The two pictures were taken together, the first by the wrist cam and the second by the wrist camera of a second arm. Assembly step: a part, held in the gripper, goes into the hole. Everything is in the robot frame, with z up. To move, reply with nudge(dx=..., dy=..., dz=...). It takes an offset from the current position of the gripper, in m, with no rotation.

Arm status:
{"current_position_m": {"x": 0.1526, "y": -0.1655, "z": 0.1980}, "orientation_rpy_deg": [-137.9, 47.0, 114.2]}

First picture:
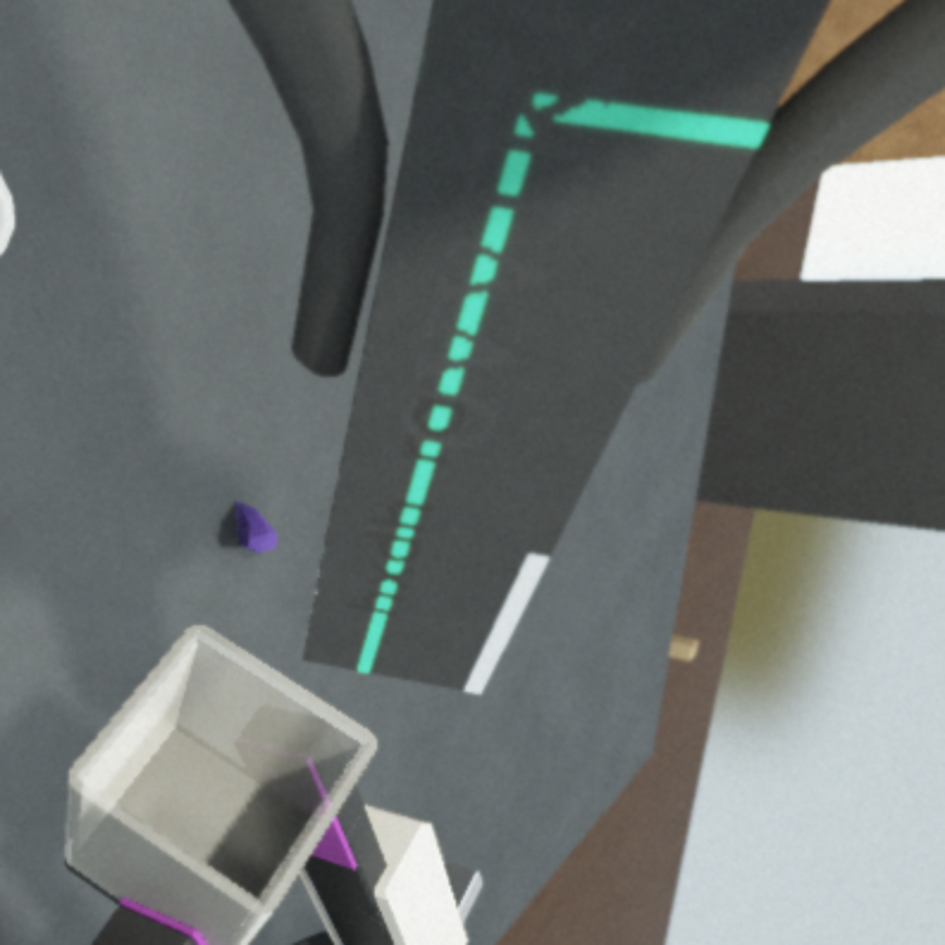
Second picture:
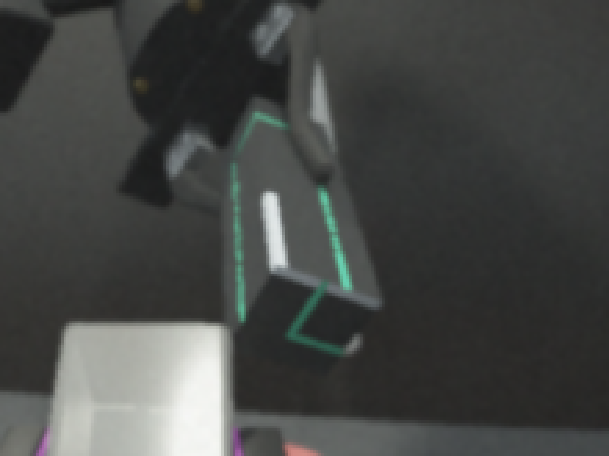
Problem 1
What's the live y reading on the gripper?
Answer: -0.1655

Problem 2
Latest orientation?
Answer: [-137.9, 47.0, 114.2]
